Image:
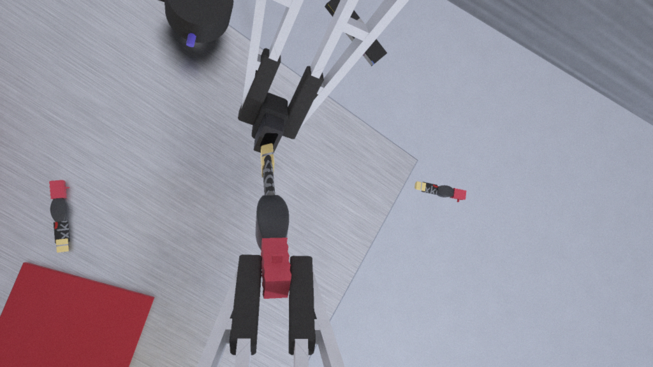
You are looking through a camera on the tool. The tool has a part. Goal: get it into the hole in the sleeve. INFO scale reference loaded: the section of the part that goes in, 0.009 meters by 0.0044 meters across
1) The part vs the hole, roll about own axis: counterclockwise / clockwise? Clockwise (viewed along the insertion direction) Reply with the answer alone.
counterclockwise

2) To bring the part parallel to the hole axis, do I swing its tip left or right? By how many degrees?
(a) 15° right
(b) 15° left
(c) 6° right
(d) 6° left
c

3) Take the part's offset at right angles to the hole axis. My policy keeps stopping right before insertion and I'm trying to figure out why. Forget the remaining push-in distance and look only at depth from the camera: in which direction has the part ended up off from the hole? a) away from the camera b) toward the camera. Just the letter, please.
a

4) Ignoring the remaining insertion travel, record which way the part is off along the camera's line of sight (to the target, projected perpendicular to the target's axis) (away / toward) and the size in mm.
Away, 4 mm

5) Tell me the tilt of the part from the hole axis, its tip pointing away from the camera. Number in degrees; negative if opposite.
-7

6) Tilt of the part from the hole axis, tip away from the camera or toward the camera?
toward
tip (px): (266, 151)
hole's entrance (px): (268, 141)
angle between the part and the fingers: 9°
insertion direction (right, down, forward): [-0.05, -0.64, 0.76]
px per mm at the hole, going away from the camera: 2.1
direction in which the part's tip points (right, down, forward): [-0.14, -0.73, 0.67]

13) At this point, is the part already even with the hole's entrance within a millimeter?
yes
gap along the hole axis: 1 mm
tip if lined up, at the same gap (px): (268, 142)
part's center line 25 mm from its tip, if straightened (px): (263, 193)
